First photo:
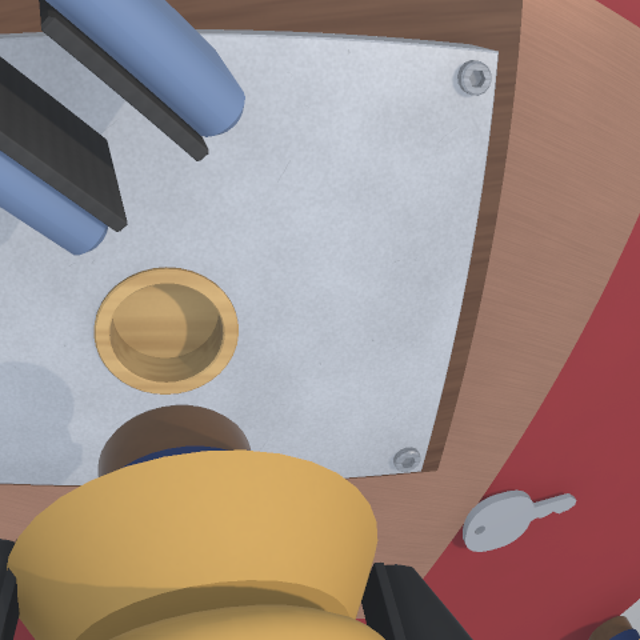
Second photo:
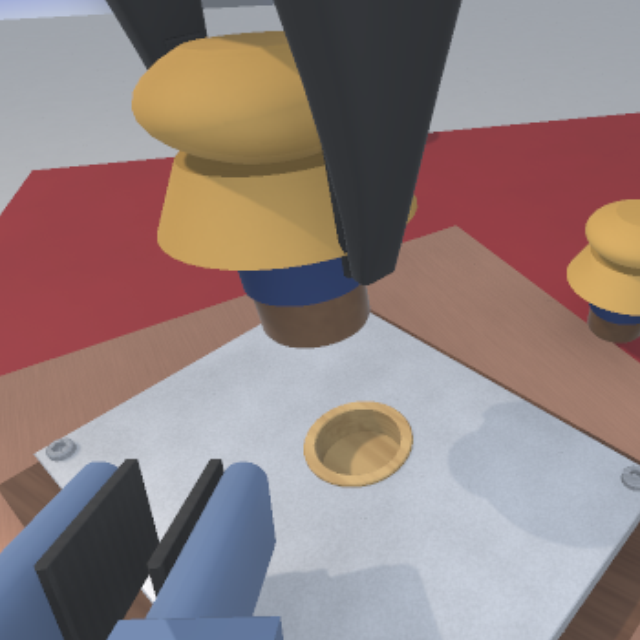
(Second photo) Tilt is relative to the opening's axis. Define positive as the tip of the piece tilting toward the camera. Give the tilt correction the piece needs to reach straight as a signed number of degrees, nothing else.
-6
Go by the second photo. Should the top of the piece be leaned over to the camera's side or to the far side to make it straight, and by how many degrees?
To the camera's side, 6 degrees.
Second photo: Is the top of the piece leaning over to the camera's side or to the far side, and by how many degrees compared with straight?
To the far side, 6 degrees.
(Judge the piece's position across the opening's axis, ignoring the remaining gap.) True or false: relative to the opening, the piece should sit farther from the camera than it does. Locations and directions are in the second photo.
True
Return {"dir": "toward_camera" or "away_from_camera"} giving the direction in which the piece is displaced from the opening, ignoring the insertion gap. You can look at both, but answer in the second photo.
{"dir": "toward_camera"}
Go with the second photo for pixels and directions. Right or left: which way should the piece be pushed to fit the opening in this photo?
It should be pushed to the right.
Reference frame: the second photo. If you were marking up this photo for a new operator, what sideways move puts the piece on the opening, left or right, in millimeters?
Right, 3.0 mm
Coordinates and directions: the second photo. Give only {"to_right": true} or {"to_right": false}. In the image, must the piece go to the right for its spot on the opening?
{"to_right": true}
